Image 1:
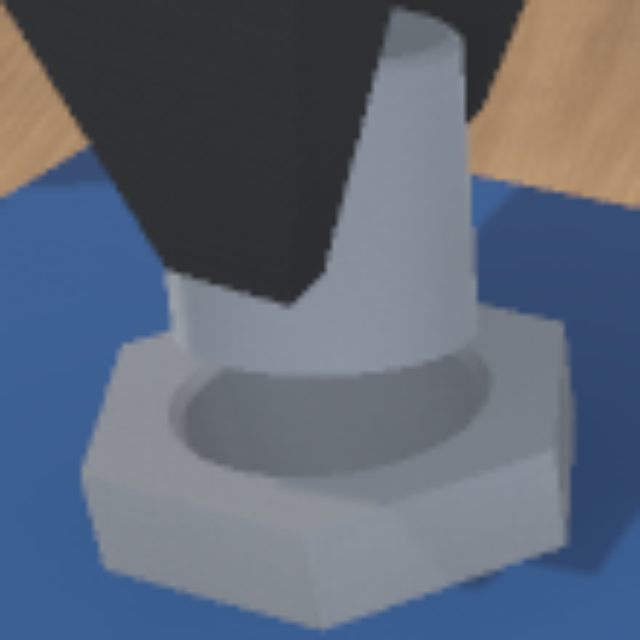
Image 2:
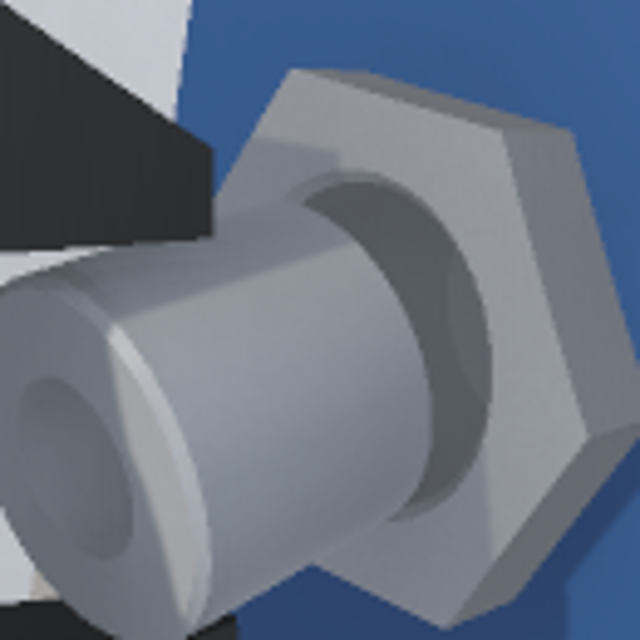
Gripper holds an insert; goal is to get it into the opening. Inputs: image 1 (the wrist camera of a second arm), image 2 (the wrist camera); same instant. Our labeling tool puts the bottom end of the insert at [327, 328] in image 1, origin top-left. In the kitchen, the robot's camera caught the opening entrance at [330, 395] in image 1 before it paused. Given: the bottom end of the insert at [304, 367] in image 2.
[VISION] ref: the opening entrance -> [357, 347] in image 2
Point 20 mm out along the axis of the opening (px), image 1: [289, 172]
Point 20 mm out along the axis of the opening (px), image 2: [172, 377]
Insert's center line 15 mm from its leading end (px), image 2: [165, 429]
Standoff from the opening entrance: 5.9 mm
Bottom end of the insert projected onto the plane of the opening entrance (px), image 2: [355, 358]
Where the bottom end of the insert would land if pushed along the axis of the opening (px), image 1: [338, 391]
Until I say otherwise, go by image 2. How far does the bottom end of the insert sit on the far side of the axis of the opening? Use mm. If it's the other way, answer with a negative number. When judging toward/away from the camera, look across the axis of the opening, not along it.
0.5
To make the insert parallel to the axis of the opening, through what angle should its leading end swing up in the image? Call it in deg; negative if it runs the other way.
-10
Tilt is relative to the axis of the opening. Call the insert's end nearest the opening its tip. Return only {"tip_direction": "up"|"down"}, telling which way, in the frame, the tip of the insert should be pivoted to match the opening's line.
{"tip_direction": "down"}
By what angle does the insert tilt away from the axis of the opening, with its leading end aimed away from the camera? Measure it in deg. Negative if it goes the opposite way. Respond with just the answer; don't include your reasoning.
-2
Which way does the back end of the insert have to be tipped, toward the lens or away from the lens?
Toward the lens
